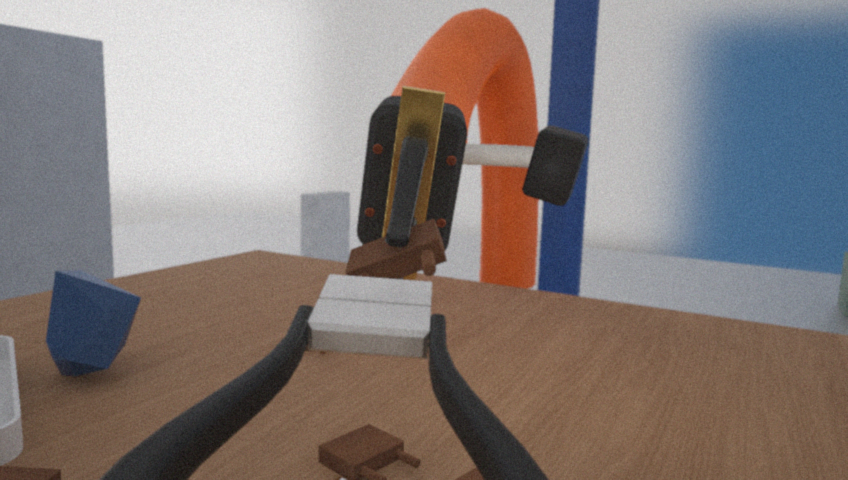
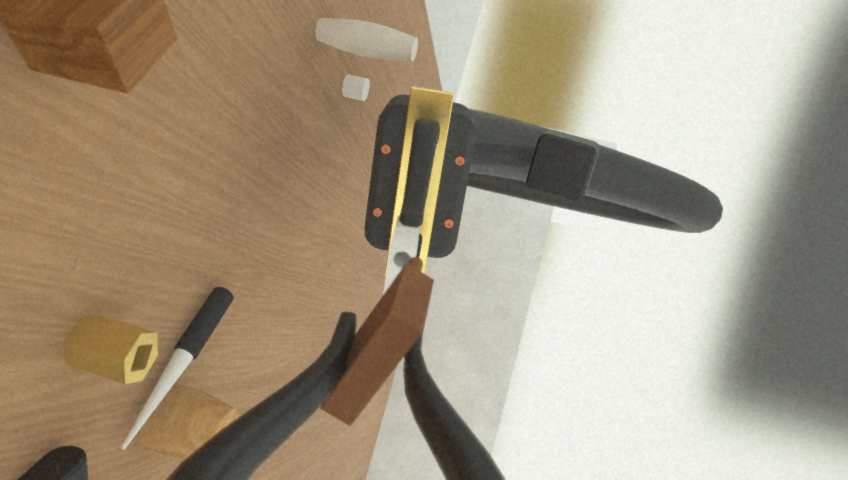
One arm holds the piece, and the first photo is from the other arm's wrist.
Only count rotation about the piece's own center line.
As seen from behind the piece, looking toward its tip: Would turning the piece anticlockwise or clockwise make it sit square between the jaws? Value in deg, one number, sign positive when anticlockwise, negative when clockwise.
+29
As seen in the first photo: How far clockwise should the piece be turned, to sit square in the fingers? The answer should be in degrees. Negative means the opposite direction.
+29
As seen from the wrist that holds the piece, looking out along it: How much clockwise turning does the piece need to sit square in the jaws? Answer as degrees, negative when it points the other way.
-29
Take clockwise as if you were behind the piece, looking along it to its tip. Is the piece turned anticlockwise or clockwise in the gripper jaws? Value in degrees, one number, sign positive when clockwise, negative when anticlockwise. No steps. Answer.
+29
